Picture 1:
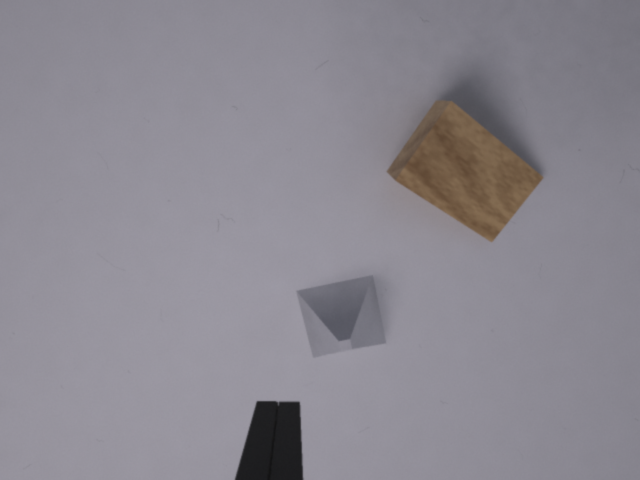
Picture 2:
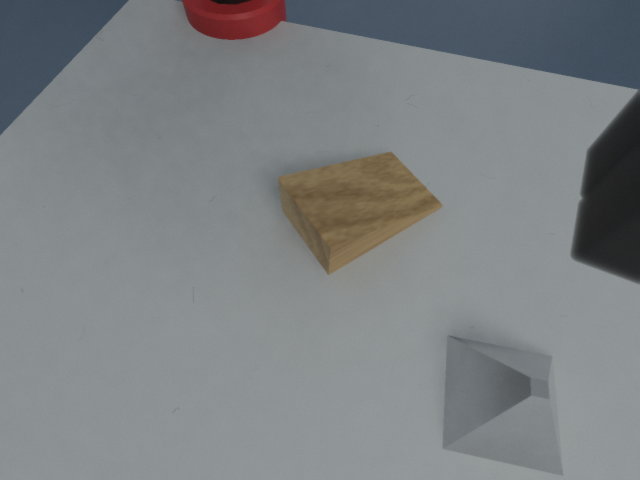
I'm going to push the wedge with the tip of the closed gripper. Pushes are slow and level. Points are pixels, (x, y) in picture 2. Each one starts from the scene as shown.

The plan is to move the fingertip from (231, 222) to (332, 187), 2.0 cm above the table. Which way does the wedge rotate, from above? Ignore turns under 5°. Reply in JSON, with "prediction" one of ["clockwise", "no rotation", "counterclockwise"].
{"prediction": "clockwise"}

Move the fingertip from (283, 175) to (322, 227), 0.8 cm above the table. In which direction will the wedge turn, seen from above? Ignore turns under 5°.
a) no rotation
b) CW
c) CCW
c

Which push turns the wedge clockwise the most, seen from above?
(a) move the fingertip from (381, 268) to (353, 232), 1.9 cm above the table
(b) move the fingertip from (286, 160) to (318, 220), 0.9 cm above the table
(a)
